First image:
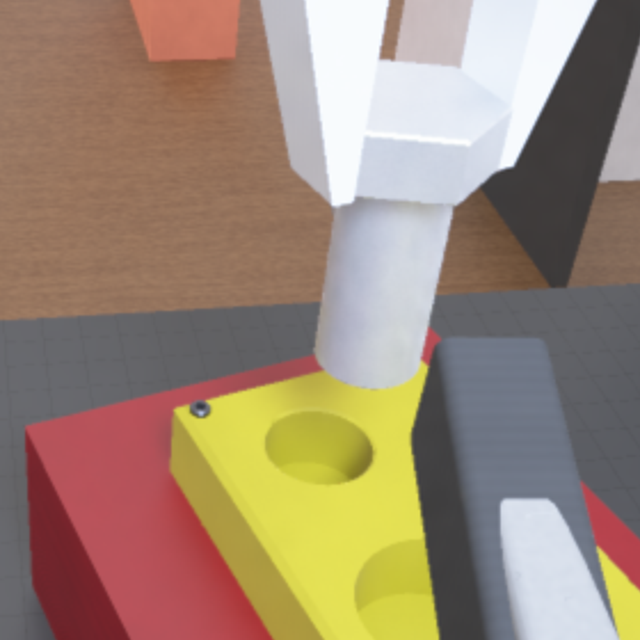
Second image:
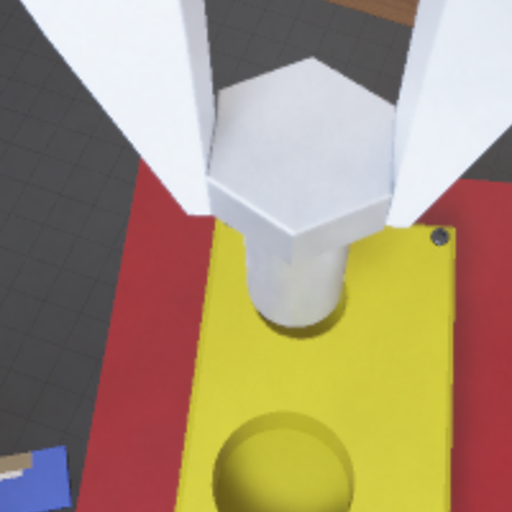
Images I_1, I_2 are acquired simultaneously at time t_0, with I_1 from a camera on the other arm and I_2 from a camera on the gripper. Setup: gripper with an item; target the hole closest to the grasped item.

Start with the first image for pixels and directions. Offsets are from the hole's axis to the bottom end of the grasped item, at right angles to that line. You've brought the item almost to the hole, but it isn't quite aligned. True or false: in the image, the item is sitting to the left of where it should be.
False
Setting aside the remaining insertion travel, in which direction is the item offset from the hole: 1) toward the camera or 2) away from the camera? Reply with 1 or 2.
1
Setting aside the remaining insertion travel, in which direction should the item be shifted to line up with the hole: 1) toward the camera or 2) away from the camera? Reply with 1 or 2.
2
